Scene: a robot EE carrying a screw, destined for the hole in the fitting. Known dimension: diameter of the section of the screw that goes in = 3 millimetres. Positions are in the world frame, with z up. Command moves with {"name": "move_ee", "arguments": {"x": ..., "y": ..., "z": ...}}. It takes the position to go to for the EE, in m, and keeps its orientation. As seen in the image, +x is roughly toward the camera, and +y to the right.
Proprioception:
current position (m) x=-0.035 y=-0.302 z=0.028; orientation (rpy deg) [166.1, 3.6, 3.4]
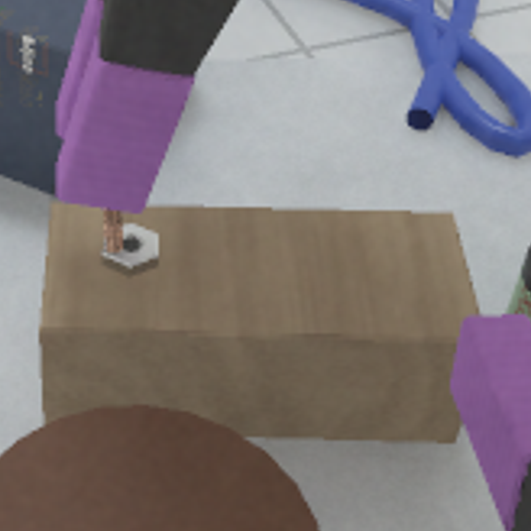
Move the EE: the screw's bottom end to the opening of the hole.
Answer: {"name": "move_ee", "arguments": {"x": -0.036, "y": -0.299, "z": 0.028}}
